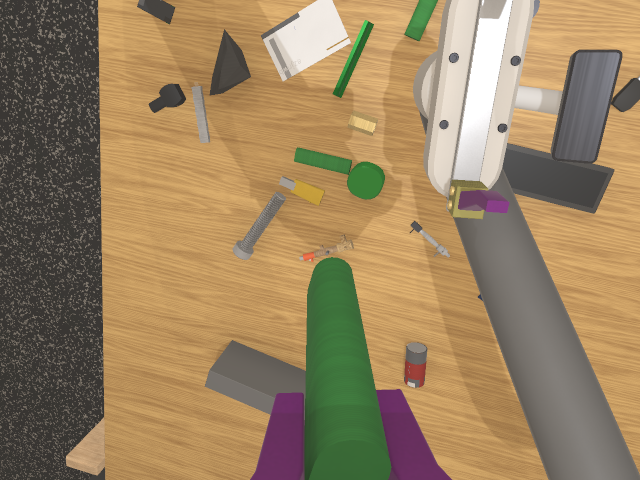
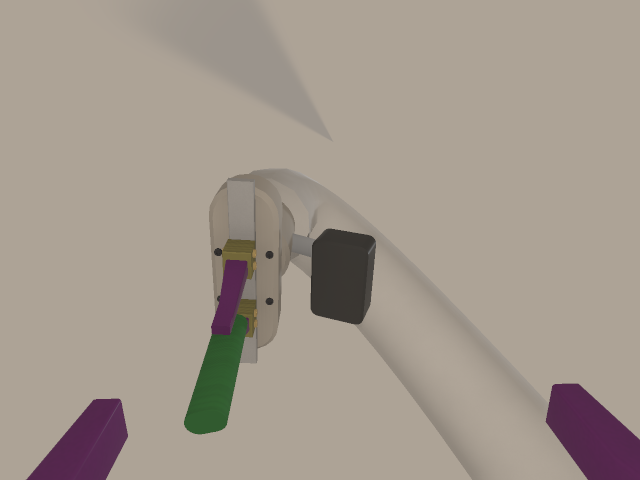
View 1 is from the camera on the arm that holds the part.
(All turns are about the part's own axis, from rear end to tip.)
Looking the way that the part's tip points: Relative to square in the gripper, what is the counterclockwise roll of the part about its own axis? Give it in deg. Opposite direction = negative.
-16
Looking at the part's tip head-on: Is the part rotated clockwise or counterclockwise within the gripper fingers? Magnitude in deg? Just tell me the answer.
16° counterclockwise
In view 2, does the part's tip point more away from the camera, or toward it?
Toward
